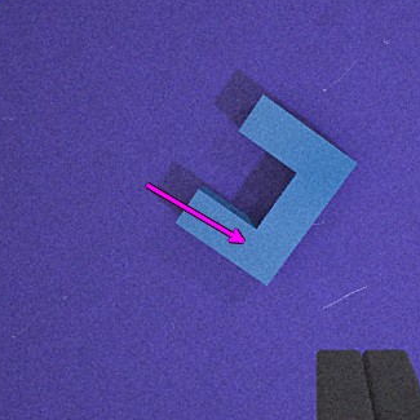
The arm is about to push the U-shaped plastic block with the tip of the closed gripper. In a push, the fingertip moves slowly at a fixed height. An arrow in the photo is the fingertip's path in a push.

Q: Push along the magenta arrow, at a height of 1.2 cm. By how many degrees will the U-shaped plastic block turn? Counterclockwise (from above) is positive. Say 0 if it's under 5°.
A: 36
